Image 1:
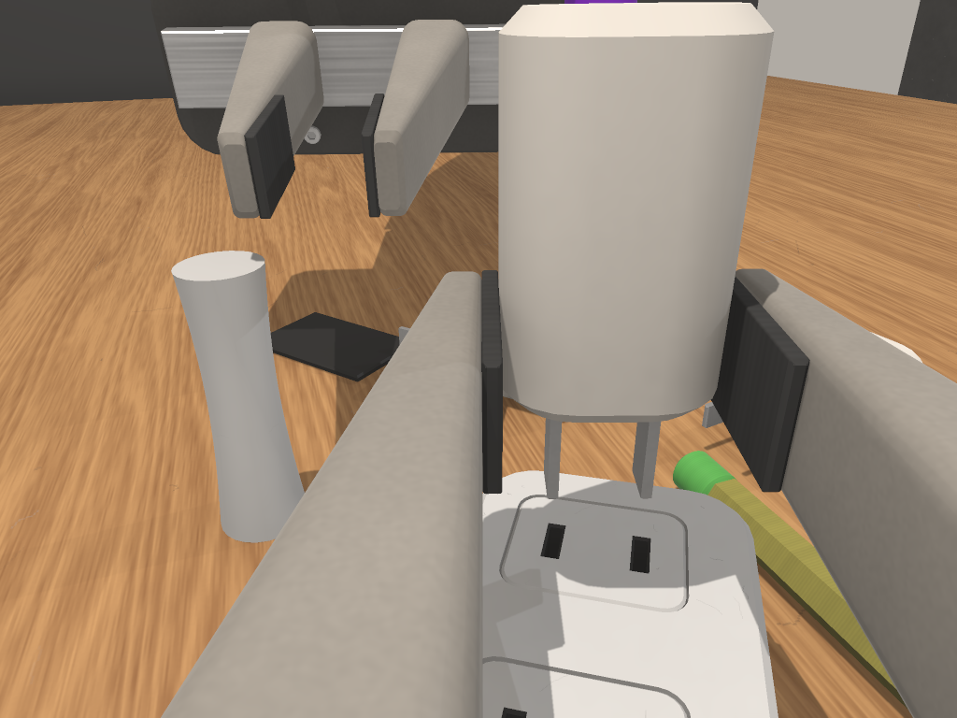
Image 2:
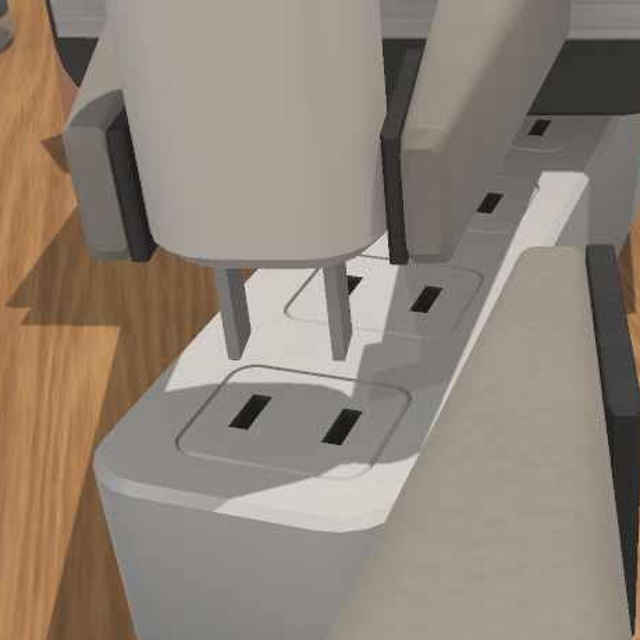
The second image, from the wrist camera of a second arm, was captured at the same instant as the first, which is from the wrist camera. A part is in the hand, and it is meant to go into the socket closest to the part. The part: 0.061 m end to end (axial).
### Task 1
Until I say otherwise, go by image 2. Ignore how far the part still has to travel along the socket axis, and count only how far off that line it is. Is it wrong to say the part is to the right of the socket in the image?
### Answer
No
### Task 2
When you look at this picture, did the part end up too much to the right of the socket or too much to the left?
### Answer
right
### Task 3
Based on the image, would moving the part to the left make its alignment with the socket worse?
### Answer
No
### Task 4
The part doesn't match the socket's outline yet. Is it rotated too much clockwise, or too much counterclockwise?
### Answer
It's rotated too much counterclockwise.
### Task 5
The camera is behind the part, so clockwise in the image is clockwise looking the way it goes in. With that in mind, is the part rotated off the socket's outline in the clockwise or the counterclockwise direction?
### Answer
It's rotated off in the counterclockwise direction.
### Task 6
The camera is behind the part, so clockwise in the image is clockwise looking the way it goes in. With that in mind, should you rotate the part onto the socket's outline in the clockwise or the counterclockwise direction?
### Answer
Rotate it in the clockwise direction.
